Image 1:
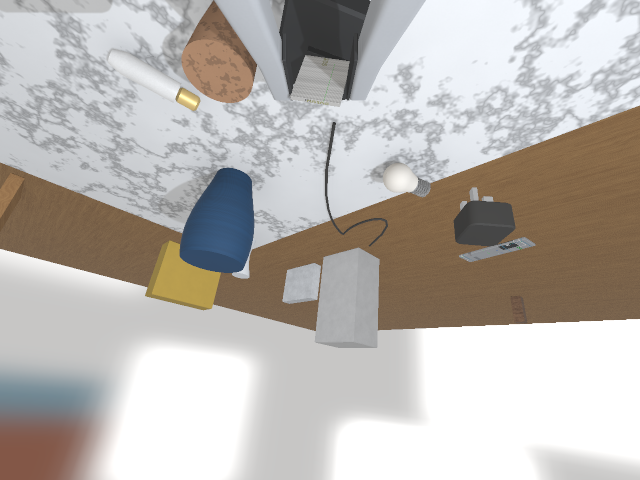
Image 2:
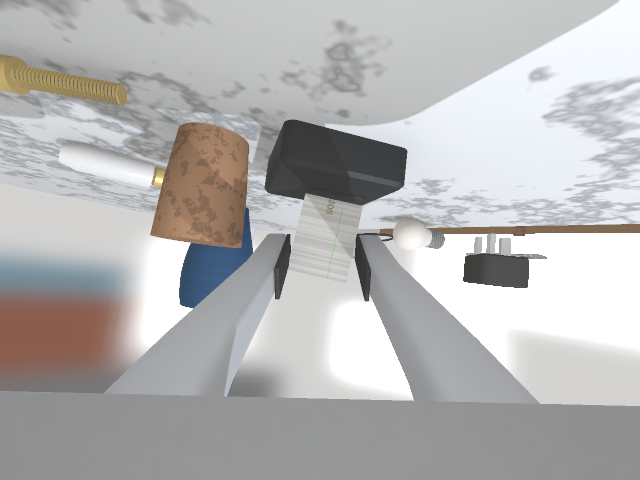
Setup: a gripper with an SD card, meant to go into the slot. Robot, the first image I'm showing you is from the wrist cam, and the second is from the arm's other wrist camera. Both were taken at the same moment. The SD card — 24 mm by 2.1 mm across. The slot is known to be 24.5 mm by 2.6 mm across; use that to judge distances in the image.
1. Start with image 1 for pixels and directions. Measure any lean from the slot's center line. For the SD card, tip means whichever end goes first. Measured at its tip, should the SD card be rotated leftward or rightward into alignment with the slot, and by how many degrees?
Leftward, 6°

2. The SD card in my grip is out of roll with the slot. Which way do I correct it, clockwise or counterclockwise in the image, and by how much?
Clockwise, by 17°.

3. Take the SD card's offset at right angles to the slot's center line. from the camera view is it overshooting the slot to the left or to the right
to the left

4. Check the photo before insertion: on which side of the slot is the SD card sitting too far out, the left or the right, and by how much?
The left, 1.1 mm

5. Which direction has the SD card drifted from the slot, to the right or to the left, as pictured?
It has drifted to the left.
